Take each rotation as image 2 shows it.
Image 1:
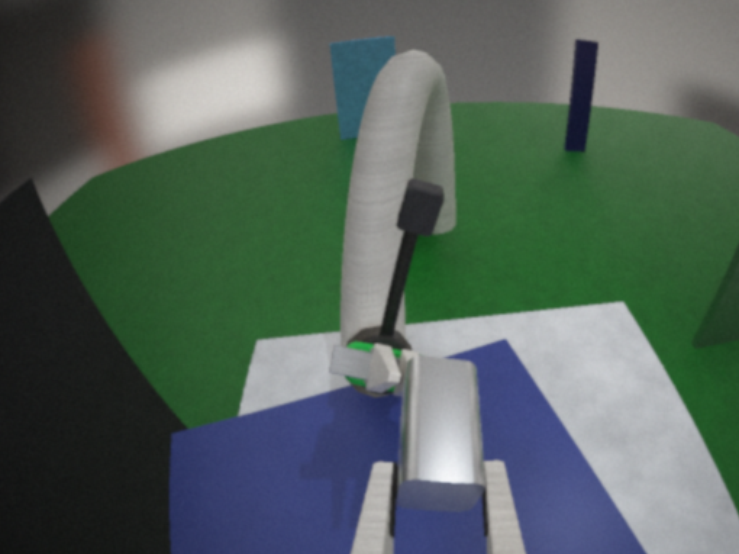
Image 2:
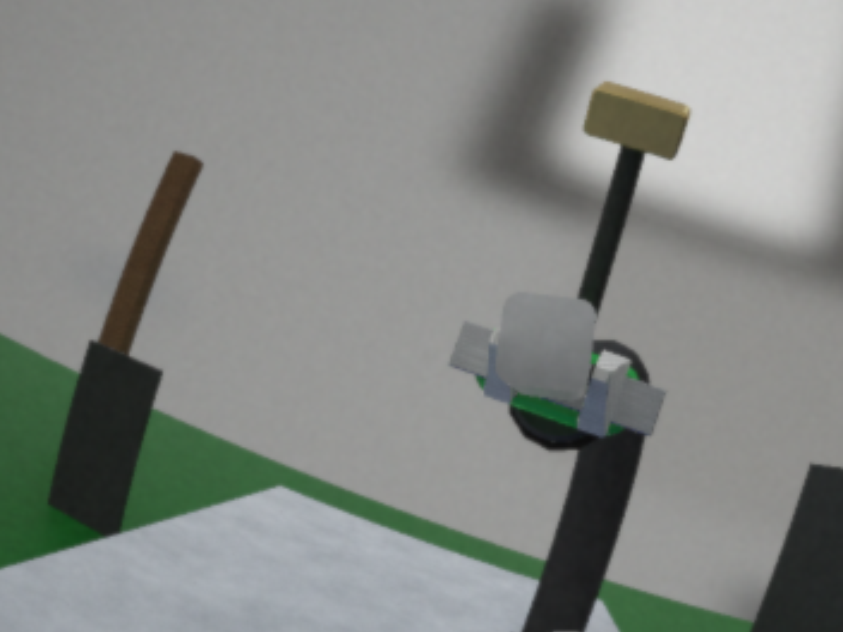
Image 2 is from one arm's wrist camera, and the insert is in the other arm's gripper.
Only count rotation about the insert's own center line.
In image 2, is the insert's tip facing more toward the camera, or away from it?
toward
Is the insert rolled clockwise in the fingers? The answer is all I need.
no
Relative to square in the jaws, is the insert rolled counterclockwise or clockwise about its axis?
counterclockwise
